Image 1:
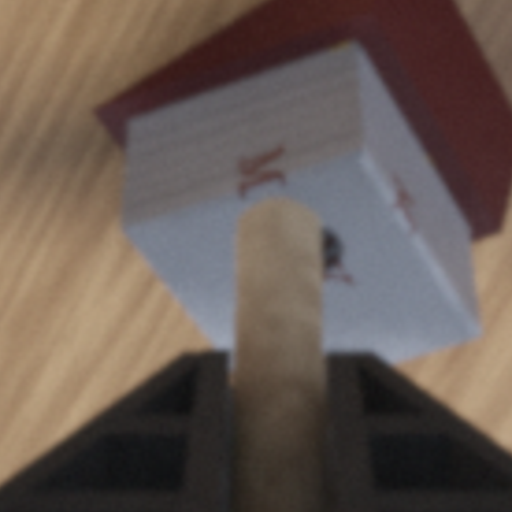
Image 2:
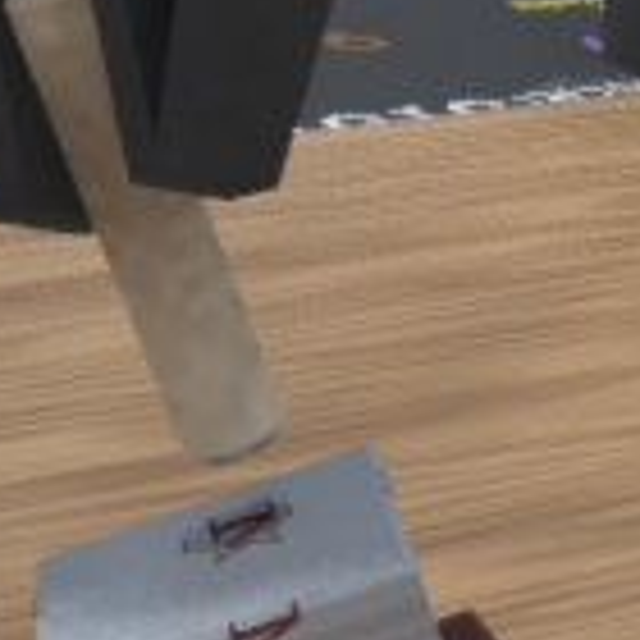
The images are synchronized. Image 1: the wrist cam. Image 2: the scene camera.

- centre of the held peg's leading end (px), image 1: (278, 214)
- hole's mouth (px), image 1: (300, 251)
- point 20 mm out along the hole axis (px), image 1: (305, 428)
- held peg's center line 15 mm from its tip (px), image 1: (278, 358)
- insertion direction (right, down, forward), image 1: [-0.01, -0.62, 0.79]
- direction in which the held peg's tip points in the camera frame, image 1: [0.00, -0.70, 0.72]
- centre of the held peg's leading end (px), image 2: (240, 446)
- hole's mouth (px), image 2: (236, 527)
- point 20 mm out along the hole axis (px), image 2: (150, 264)
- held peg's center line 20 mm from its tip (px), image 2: (143, 200)
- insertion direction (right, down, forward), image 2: [0.27, 0.95, 0.14]
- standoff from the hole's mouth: 3 mm
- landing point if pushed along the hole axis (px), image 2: (253, 484)
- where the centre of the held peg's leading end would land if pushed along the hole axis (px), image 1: (278, 190)

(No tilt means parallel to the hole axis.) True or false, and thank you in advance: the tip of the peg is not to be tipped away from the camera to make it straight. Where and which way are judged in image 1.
False

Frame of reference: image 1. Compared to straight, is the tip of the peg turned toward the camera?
Yes

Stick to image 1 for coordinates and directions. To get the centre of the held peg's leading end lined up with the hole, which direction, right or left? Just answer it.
right

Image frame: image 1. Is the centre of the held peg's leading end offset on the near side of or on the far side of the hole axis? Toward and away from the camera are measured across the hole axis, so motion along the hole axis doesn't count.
near side

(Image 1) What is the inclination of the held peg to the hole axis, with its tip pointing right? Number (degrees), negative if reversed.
1
